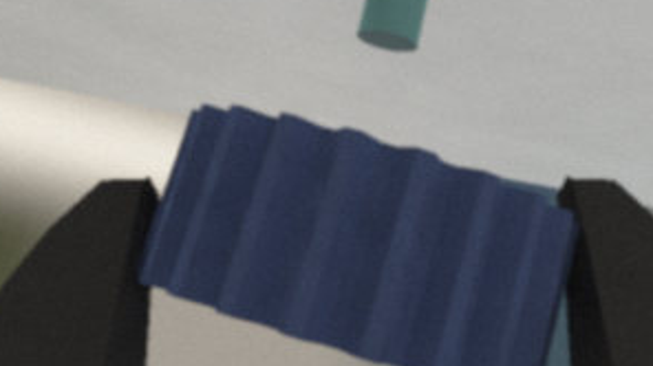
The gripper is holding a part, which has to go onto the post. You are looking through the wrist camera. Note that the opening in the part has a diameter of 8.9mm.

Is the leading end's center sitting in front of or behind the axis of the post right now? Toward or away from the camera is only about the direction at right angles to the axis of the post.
behind
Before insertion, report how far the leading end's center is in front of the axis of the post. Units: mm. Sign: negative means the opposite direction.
-4.1
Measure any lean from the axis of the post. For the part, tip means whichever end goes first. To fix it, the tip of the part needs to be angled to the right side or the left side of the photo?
It needs to be angled to the left side.
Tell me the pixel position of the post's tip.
[387, 41]
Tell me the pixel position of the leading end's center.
[381, 172]
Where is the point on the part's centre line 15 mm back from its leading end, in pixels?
[349, 281]
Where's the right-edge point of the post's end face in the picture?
[417, 48]
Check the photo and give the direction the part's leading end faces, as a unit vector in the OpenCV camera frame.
[0.28, -0.93, 0.23]
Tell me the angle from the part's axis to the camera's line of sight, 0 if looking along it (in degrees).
82
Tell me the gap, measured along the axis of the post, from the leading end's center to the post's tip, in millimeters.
17.0
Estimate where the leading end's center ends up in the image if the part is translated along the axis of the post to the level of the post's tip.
[407, 54]
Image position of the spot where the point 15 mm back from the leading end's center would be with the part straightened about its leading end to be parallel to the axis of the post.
[356, 282]
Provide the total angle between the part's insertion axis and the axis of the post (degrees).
4
